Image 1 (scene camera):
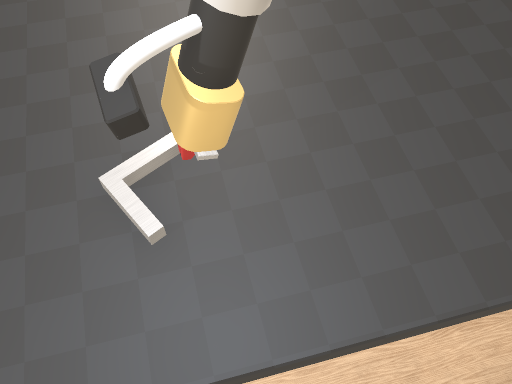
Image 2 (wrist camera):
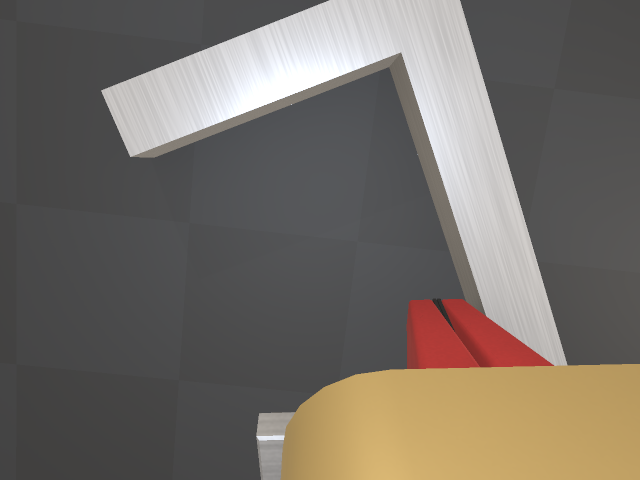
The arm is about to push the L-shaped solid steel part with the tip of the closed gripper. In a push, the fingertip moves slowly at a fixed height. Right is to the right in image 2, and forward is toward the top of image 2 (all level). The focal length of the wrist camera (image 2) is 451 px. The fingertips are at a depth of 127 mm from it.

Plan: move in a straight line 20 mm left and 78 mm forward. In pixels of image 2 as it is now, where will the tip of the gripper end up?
[369, 16]

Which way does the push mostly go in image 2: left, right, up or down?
up

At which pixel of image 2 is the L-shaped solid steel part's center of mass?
[404, 174]

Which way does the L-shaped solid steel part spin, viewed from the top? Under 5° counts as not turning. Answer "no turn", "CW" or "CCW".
no turn
